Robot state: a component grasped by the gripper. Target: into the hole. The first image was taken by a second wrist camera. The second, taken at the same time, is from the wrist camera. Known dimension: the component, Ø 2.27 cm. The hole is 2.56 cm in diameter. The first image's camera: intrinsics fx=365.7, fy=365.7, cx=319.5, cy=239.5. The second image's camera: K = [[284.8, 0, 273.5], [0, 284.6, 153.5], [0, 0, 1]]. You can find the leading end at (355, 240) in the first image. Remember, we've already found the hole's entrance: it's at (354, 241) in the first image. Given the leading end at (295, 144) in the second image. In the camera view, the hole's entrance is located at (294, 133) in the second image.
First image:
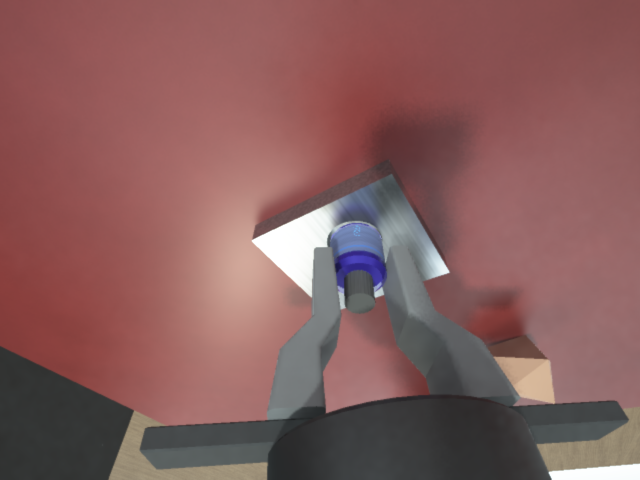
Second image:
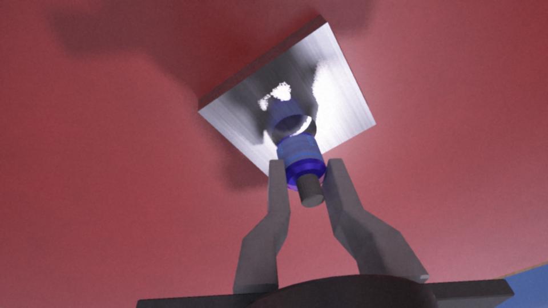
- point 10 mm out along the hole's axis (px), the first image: (355, 257)
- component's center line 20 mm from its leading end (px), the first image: (357, 271)
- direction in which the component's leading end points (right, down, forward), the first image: [0.03, -0.63, 0.78]
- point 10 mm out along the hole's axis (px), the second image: (298, 145)
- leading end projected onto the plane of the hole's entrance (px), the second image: (294, 139)
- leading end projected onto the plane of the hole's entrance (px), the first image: (355, 234)

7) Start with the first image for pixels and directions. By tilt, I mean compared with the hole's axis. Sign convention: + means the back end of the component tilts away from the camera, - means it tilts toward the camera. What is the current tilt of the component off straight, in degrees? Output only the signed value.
-5

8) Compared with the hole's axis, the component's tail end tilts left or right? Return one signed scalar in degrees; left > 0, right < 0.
0

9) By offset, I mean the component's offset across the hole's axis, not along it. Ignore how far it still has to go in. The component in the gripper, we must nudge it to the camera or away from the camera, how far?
Away from the camera, 4.6 mm.
